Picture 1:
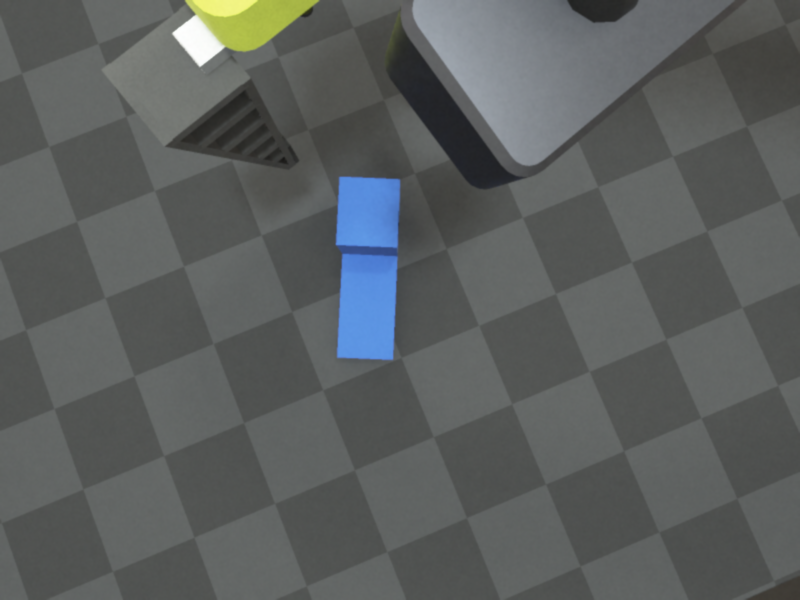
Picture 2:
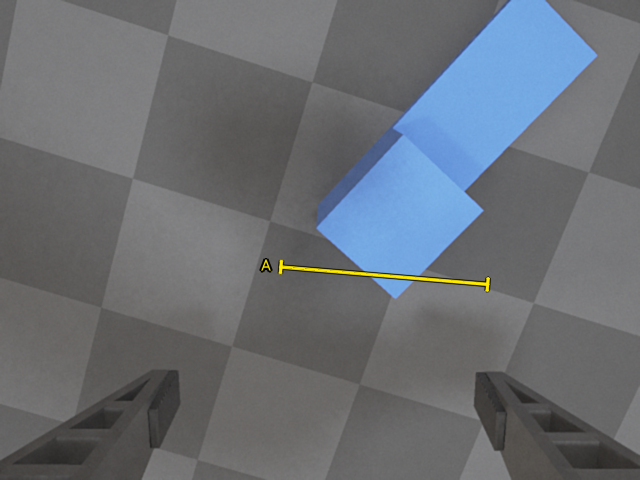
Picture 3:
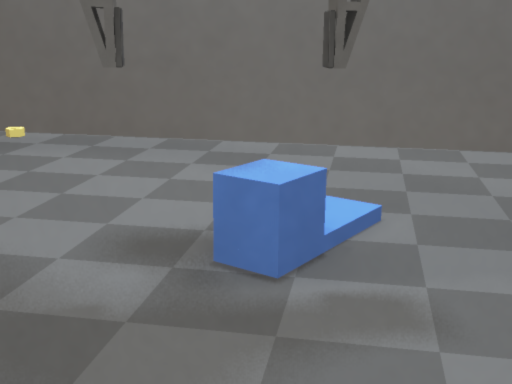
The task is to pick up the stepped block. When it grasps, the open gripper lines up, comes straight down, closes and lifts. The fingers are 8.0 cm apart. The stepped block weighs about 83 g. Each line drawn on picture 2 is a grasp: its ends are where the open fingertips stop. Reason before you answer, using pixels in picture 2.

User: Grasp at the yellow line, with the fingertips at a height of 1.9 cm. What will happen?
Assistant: Open fingertips: (280, 266) and (487, 284)
Way in: clear.
The fingers overlap it by 2.4 cm from their tips.
They only catch its edge, so the first finger pushes it aside.
Answer: A finger catches its edge, and pushes it aside.
